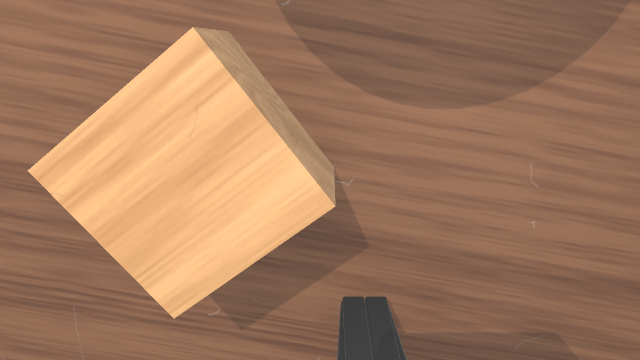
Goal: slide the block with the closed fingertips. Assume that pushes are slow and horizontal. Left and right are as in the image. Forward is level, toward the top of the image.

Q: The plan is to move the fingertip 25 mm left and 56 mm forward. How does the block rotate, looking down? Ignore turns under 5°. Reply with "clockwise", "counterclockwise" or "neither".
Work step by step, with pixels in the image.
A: The push goes from [363, 334] to [269, 145].
In the image, it goes mostly up.
The center of mass is at [202, 168]. Projected to the push's height, it's at [213, 158].
The push's line passes right of the center of mass.
Pushing up, right of the center of mass, turns it counterclockwise.
Answer: counterclockwise
